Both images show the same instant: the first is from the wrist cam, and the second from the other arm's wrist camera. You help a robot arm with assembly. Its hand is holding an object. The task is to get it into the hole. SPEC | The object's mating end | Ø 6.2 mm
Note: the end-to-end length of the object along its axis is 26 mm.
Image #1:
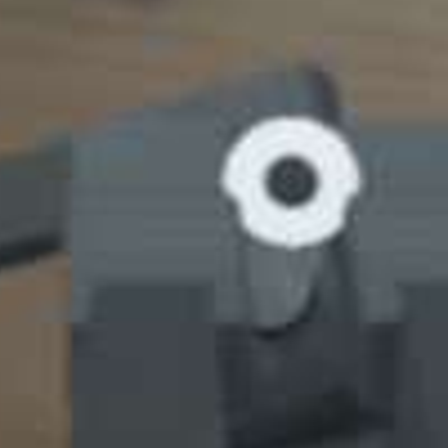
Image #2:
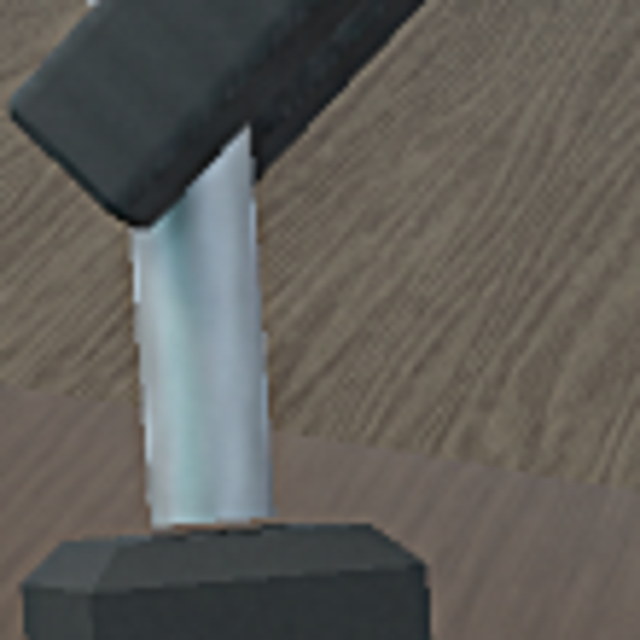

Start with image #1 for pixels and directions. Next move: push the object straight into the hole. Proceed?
Yes. It's lined up and straight, so push it straight in.
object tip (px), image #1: (268, 288)
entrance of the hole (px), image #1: (267, 290)
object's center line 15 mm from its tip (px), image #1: (280, 231)
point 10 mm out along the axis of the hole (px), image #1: (275, 253)
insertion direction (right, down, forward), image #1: [0.01, 0.31, 0.95]
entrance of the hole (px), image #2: (213, 533)
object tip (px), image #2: (213, 521)
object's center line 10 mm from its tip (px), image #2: (199, 319)
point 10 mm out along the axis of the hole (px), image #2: (199, 331)
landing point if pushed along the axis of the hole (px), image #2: (214, 533)
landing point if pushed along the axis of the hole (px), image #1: (267, 290)
